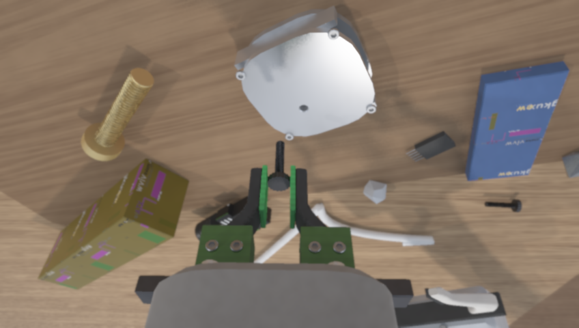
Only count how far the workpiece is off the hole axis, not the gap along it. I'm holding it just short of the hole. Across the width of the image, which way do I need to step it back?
To the right.

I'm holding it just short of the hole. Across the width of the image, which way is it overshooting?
To the left.

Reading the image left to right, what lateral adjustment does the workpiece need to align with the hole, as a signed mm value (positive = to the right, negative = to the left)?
+9.9 mm

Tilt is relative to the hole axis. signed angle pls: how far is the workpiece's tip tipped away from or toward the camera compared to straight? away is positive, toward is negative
+4°

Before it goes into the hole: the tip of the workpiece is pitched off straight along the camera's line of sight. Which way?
Away from the lens

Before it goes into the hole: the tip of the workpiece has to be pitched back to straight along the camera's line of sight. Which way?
Toward the lens

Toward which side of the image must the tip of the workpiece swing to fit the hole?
Right

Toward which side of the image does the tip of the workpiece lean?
Left

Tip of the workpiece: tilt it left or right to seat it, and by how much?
Right by 2°

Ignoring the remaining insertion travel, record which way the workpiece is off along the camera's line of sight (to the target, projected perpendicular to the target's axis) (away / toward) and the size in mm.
Toward, 3.4 mm
